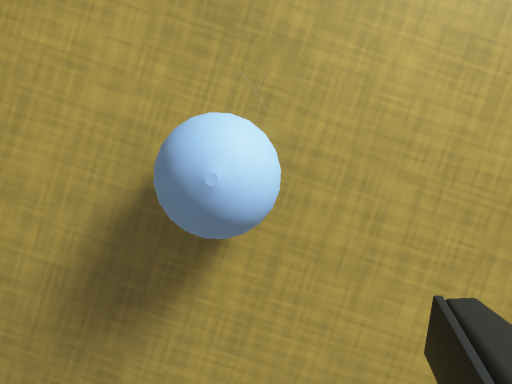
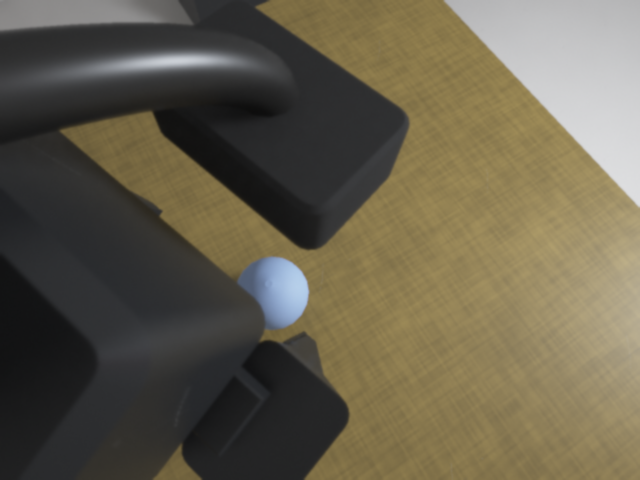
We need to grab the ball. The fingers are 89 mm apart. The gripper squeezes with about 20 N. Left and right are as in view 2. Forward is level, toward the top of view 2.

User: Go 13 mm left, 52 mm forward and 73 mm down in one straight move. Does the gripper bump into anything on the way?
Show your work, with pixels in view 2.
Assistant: Path of the gripper's tip: [222, 279] to [230, 232]
Height above the table: 133 mm to 59 mm
Nothing is in the way.
Answer: No.
